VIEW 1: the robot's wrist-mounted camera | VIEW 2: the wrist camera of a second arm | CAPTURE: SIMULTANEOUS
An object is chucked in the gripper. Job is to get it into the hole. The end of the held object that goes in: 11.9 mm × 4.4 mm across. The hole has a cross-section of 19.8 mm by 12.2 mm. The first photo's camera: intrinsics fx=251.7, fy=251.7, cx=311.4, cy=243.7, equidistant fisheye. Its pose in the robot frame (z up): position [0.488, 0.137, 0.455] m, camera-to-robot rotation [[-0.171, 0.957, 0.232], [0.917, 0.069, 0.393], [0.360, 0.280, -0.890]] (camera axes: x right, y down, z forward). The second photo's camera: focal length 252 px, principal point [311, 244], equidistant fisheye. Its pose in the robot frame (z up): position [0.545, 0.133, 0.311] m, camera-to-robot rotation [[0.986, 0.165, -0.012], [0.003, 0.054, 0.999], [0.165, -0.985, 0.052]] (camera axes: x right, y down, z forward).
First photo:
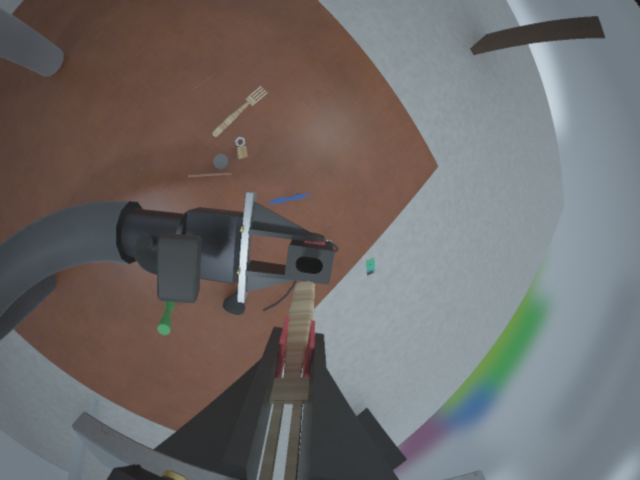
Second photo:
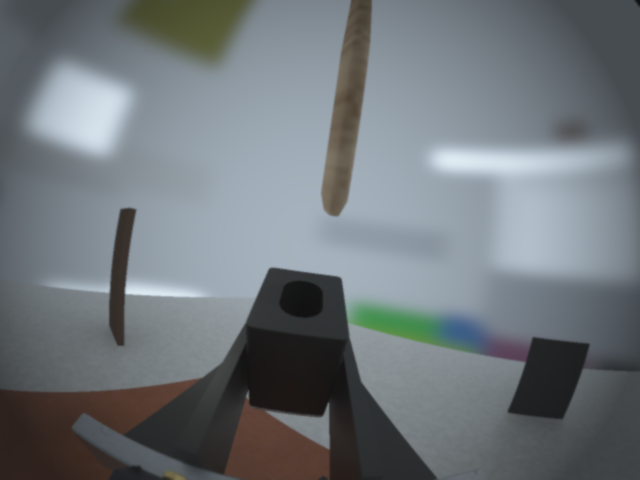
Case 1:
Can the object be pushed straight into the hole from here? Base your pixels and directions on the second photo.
Not yet. Roll the object 14° clockwise, as seen from its rear end. Move the object 0.42 cm left. Then guide it straight in.
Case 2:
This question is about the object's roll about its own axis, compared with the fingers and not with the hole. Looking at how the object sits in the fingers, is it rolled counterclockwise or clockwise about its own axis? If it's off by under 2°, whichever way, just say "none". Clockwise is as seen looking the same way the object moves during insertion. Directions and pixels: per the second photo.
counterclockwise
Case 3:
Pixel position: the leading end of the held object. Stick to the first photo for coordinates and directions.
[305, 283]
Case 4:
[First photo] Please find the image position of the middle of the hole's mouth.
[309, 265]
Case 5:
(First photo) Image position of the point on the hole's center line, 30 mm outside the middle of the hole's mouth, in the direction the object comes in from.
[307, 280]
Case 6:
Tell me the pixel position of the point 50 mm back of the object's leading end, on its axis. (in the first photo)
[299, 325]
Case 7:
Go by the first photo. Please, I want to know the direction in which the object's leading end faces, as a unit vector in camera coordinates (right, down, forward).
[0.03, -0.21, 0.98]
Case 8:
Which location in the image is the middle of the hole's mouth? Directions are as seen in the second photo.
[302, 297]
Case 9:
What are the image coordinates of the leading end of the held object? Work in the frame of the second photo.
[330, 212]
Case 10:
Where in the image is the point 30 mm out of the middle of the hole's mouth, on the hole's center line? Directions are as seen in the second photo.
[316, 193]
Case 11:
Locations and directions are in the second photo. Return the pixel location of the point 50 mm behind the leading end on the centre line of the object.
[357, 25]
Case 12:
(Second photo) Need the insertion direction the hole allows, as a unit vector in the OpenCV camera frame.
[-0.13, 0.93, 0.35]
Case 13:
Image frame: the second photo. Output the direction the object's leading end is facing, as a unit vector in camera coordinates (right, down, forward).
[-0.13, 0.93, 0.34]
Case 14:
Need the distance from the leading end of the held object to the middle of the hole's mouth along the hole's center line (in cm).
2.60 cm
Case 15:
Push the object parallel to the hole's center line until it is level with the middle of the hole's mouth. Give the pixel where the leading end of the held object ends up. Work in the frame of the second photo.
[316, 300]
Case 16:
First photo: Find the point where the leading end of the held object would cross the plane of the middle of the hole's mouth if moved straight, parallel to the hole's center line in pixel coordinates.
[307, 270]
